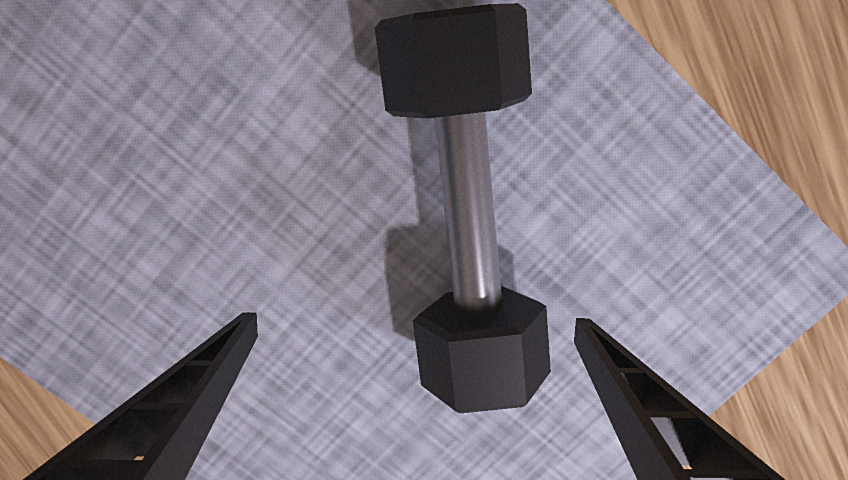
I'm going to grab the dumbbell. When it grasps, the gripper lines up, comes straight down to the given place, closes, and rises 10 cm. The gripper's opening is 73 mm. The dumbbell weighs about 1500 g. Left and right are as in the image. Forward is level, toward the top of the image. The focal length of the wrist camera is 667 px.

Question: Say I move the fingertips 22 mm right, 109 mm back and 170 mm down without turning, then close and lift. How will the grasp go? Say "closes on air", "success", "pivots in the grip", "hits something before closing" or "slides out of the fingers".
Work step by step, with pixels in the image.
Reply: Open fingertips: [392, 384] and [532, 386]
Their height above the table: 32 mm
Way in: clear.
The fingers overlap it by 27 mm from their tips.
They meet a corner or a slope.
That's too steep for friction to hold.
Answer: slides out of the fingers

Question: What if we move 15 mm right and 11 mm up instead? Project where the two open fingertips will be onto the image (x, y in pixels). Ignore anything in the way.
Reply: [313, 345] and [654, 351]

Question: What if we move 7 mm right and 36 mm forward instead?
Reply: [278, 169] and [618, 176]

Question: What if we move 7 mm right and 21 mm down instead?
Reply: [305, 292] and [586, 297]

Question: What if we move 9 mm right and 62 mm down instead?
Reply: [332, 245] and [560, 249]
